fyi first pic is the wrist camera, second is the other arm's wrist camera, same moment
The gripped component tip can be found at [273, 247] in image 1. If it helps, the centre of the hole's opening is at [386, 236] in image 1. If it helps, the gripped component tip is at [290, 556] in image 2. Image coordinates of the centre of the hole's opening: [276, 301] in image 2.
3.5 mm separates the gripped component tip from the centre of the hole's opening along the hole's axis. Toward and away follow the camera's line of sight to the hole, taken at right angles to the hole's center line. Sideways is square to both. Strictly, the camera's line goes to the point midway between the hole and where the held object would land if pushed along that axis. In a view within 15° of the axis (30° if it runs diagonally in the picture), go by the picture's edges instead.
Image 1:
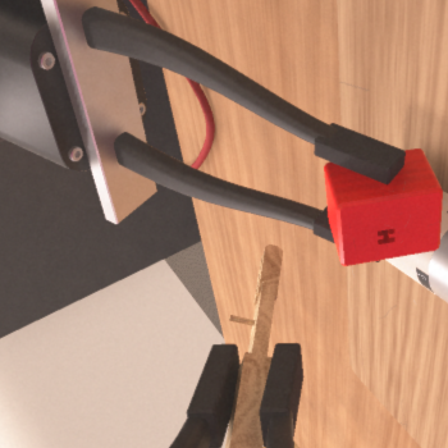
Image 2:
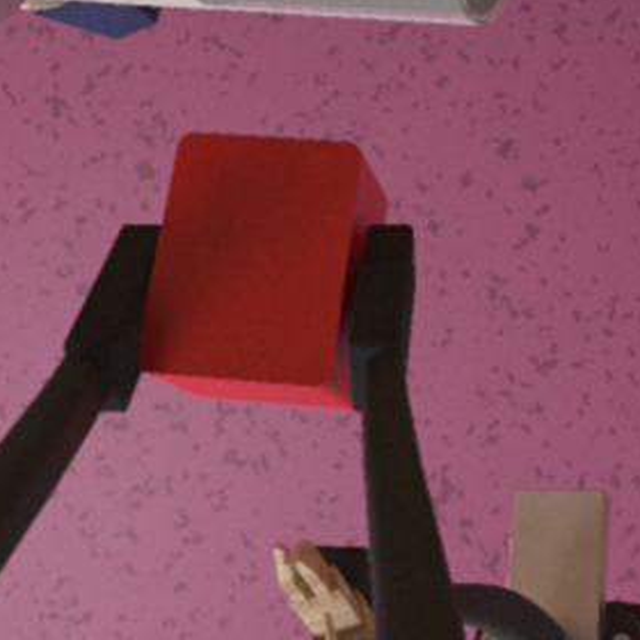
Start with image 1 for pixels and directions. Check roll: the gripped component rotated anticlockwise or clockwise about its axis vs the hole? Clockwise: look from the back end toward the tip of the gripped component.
Clockwise

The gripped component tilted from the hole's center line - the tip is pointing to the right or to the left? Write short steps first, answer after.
Tip at [273, 247]
50 mm back along its center line: [248, 413]
If it were straight, that would be at [300, 404]
The difference has a component of 53.0 px to the left
At about 4.86 px/mm, that's 53.0 / 4.86 = 10.9 mm
Its back end leans asin(10.9 / 50) = 13° that way, so its tip points to the right
Answer: Right

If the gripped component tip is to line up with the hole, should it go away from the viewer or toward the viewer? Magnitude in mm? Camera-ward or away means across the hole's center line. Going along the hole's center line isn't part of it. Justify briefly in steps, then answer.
Image 1: tip at [273, 247], hole at [386, 236]
Image 2: tip at [290, 556], hole at [276, 301]
Let g be the gap along the axis, d the offset away from image 1's camera, and s the offset to the right in image 1
s ≈ -29.9 mm
In image 1 it looks -7.4 mm out along the axis: 0.68 g + 0.73 d + 0.09 s = -7.4
In image 2 it looks 22.1 mm out along the axis: 0.33 g - 0.84 d - 0.43 s = 22.1
Solving: g = 3.4 mm, d = -9.7 mm
Answer: 9.7 mm away

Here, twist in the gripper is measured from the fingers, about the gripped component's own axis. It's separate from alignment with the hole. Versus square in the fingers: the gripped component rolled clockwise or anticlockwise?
Clockwise
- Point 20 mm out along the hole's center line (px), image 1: [404, 287]
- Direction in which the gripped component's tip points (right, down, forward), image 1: [0.00, -0.72, 0.69]
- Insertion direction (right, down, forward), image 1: [-0.22, -0.69, 0.69]
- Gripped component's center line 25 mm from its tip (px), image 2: [323, 599]
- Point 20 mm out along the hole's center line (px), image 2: [310, 330]
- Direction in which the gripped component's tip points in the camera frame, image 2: [-0.04, -0.55, -0.83]
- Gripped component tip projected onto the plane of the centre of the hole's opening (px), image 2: [283, 555]
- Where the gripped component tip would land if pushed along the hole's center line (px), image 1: [271, 239]
